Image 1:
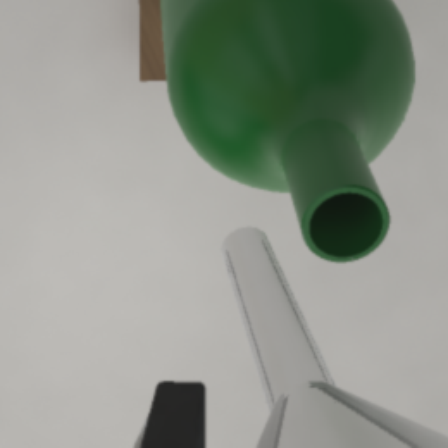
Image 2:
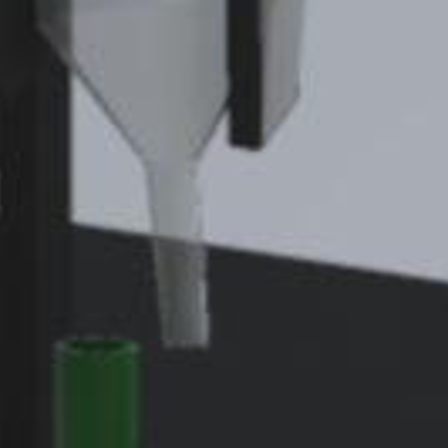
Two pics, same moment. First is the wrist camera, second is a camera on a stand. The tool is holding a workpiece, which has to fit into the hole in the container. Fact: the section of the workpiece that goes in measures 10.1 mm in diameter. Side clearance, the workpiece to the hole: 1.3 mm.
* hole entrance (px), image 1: (346, 225)
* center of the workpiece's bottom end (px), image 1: (244, 246)
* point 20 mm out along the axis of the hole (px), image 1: (371, 295)
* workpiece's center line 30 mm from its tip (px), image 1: (295, 380)
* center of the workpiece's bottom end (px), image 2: (186, 345)
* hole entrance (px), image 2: (95, 345)
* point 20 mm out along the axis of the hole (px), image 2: (96, 242)
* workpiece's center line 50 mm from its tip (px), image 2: (165, 85)
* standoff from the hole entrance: 0.9 mm
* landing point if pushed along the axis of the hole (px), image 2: (186, 350)
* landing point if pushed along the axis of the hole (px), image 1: (243, 243)
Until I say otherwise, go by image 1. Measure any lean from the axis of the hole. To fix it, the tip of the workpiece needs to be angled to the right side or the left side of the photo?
It needs to be angled to the right side.
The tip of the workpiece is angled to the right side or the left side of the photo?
It is angled to the left side.
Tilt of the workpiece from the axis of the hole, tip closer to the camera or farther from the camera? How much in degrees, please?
closer, 9°
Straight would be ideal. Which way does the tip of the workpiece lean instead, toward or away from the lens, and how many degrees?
Toward the lens, 9°
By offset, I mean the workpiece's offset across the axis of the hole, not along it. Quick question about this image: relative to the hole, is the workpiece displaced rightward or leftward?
It's displaced leftward.
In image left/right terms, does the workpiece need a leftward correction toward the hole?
No
